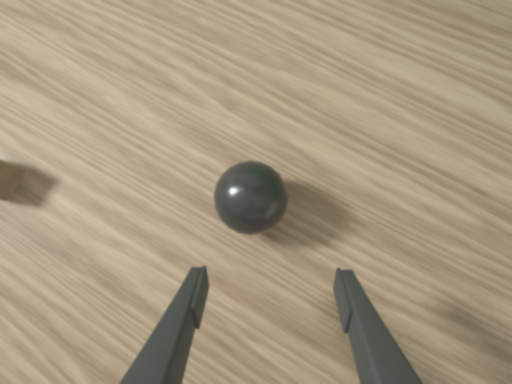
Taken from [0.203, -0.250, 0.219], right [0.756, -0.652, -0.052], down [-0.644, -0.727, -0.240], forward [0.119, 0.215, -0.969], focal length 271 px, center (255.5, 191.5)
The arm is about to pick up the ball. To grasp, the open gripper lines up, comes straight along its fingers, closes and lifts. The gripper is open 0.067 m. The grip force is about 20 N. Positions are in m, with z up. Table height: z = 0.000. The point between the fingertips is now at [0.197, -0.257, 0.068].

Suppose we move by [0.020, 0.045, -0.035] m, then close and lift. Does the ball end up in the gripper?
Yes

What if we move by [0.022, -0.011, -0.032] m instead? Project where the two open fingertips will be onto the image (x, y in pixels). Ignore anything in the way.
[256, 263] and [360, 264]

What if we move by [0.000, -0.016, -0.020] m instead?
[232, 295] and [346, 297]

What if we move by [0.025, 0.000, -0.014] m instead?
[245, 246] and [359, 247]

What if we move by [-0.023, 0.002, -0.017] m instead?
[182, 297] and [296, 299]
